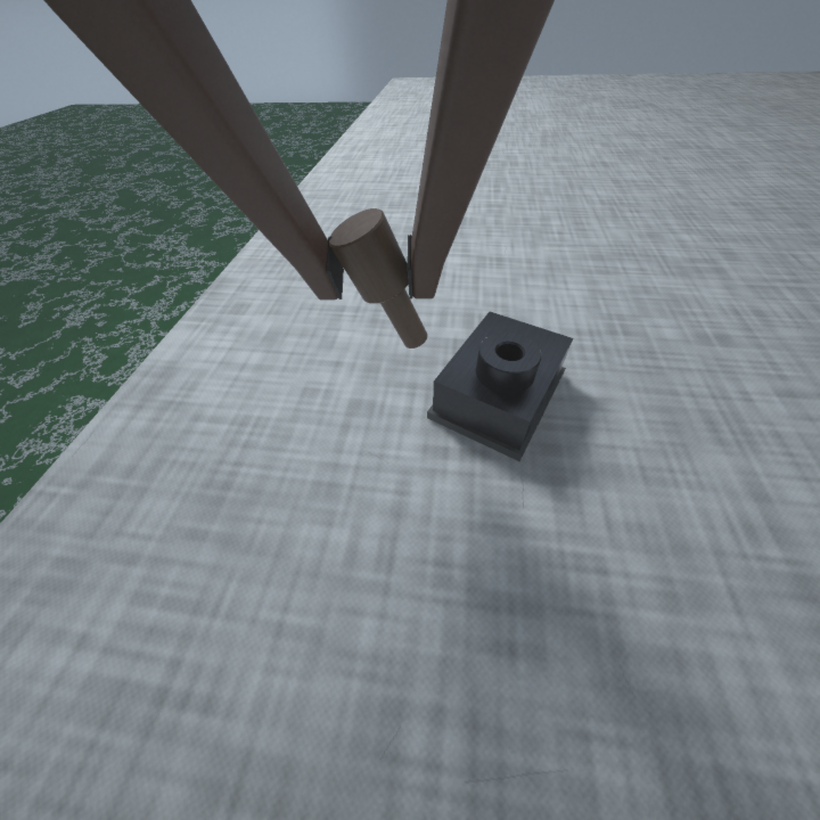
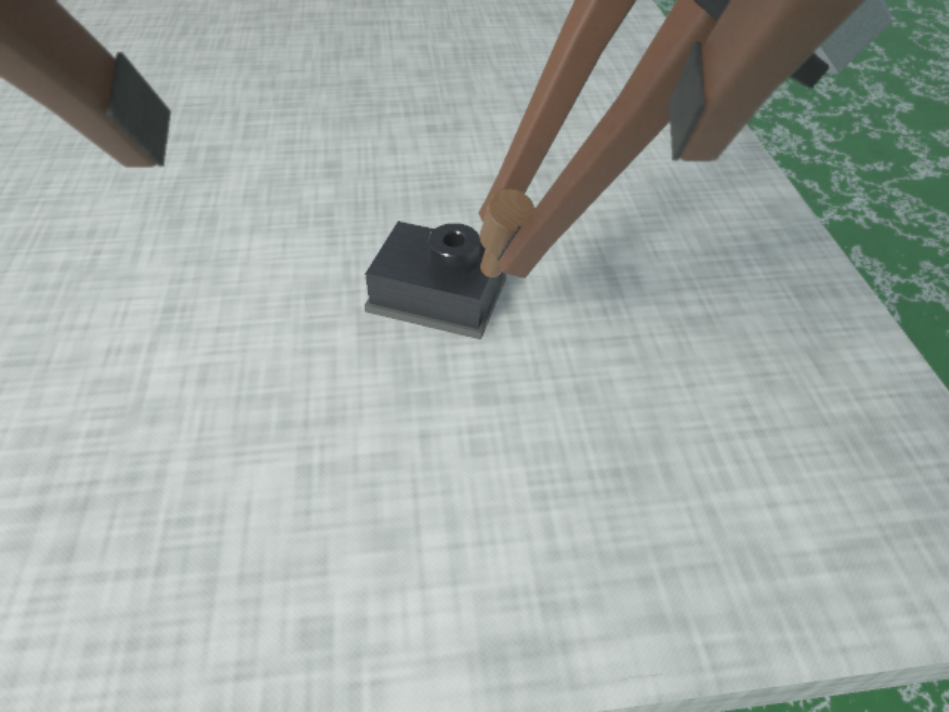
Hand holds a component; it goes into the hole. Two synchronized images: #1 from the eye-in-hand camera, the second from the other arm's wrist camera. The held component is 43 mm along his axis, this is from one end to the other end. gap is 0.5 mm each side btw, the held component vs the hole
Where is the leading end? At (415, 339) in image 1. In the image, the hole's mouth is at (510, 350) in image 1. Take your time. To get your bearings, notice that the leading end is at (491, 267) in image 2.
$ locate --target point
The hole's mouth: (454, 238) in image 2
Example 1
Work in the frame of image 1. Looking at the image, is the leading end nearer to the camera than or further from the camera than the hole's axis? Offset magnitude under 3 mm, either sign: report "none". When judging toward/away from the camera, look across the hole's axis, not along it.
Nearer
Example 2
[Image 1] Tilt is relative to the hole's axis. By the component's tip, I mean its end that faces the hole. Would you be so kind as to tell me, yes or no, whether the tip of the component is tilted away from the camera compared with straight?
Yes
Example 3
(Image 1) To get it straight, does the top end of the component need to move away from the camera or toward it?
Away
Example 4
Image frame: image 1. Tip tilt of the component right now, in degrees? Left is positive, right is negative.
-21°
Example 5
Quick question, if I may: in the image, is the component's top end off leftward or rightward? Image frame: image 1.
It is off 21° leftward.
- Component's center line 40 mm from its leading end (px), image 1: (360, 237)
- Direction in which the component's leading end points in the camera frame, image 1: [0.39, 0.57, 0.72]
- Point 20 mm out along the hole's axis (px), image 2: (454, 202)
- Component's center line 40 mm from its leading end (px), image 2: (510, 213)
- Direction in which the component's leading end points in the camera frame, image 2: [-0.14, 0.35, 0.92]
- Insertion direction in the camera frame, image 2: [-0.02, 0.66, 0.75]
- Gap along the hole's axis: 12 mm
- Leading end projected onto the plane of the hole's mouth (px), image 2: (490, 289)
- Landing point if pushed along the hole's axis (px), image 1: (416, 364)
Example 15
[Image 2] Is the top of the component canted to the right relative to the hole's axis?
Yes
